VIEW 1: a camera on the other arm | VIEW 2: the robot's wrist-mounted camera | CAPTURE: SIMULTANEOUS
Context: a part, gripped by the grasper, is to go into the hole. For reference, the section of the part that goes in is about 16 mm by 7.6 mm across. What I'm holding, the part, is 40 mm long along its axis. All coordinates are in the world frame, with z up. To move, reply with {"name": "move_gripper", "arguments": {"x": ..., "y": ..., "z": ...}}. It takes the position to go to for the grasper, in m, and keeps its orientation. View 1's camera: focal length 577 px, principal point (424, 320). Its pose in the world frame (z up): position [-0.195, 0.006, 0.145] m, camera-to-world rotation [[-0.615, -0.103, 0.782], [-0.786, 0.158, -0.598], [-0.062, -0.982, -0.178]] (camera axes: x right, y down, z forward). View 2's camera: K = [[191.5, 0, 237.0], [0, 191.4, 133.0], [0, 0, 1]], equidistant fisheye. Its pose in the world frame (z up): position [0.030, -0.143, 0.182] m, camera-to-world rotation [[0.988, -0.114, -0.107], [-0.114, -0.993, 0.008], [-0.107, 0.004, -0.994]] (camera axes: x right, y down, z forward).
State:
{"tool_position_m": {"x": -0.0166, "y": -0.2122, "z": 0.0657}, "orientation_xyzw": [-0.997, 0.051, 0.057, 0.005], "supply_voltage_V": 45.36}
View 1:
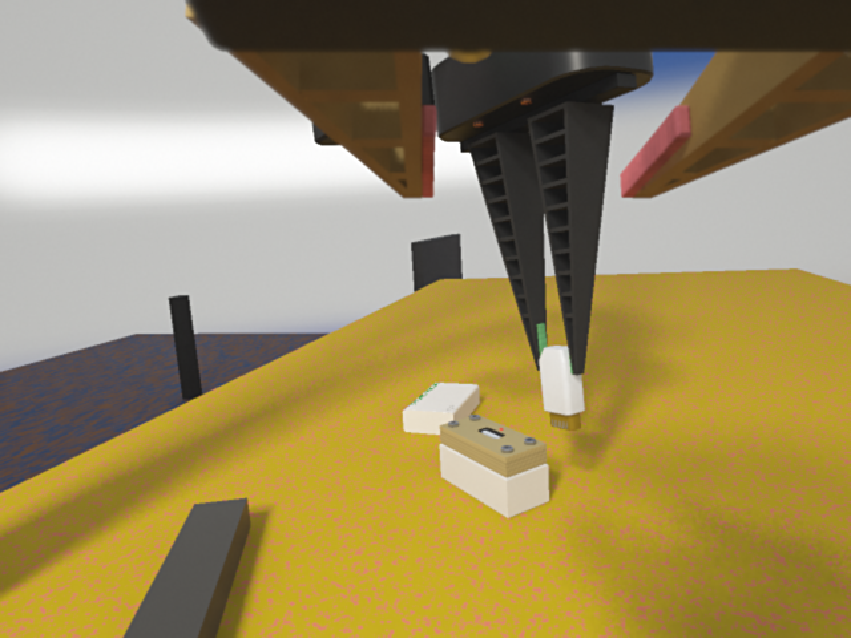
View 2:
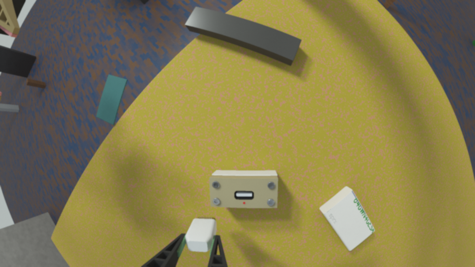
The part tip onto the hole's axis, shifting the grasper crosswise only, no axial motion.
{"name": "move_gripper", "arguments": {"x": 0.0169, "y": -0.1932, "z": 0.0657}}

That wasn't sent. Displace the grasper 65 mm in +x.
{"name": "move_gripper", "arguments": {"x": 0.0484, "y": -0.2122, "z": 0.0657}}
